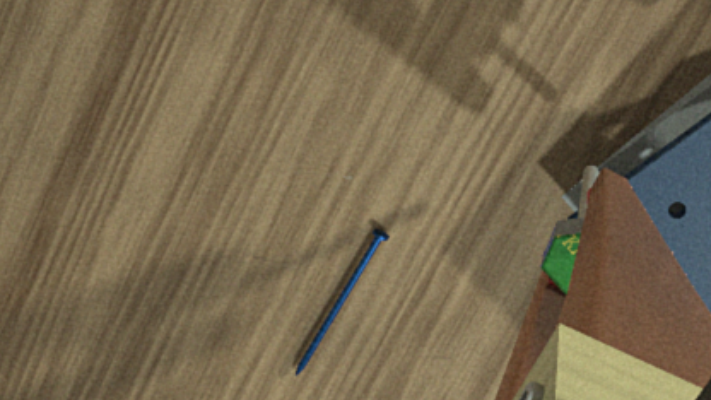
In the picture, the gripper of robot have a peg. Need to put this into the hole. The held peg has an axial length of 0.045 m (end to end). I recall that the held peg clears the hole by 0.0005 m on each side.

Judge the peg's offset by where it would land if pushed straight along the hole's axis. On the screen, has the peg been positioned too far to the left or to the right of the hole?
It has been positioned too far to the left.

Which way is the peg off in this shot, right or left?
It's off to the left.

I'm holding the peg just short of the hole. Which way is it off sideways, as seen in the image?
Left.

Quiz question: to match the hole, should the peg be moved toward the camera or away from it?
Away from it

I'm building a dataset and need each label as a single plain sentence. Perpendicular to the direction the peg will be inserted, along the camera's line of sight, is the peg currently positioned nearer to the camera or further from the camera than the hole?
It is positioned nearer to the camera.

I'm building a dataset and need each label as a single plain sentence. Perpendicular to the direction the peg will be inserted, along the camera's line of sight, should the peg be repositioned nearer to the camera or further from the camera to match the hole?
It should be repositioned further from the camera.
